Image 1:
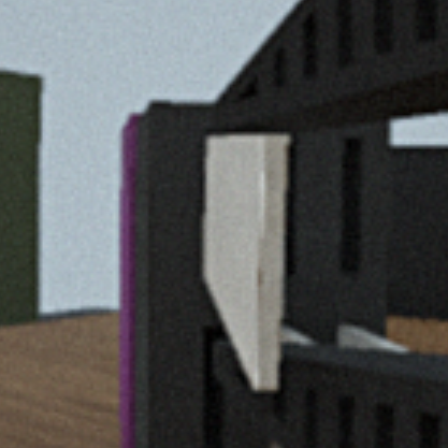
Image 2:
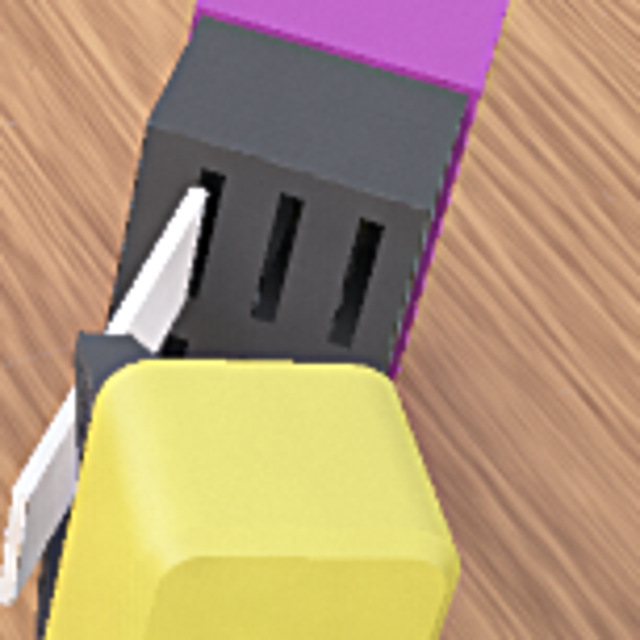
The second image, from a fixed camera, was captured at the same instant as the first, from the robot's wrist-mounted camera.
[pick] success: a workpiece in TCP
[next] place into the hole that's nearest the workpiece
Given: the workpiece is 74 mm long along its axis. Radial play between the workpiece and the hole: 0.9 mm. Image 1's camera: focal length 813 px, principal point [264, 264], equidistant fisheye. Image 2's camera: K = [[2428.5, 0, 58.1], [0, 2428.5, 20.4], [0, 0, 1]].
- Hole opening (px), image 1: [215, 203]
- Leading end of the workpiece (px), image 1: [212, 206]
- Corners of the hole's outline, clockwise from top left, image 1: [206, 130], [228, 131], [225, 276], [203, 276]
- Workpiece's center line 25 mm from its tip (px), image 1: [224, 219]
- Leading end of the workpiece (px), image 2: [188, 244]
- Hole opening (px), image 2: [199, 235]
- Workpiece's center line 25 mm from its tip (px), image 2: [134, 338]
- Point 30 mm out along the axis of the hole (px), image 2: [150, 342]
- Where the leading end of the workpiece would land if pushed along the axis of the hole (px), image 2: [192, 235]
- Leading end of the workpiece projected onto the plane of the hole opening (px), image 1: [210, 206]
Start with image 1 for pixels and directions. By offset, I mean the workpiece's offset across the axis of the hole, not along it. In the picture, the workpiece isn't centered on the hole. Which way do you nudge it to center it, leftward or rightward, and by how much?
Rightward, 1.2 mm
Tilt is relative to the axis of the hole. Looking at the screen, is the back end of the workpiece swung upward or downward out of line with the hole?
downward
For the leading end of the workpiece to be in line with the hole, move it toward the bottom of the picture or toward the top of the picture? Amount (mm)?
0.6 mm up
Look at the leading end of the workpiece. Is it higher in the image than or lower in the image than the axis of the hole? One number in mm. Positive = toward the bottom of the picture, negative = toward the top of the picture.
+0.6
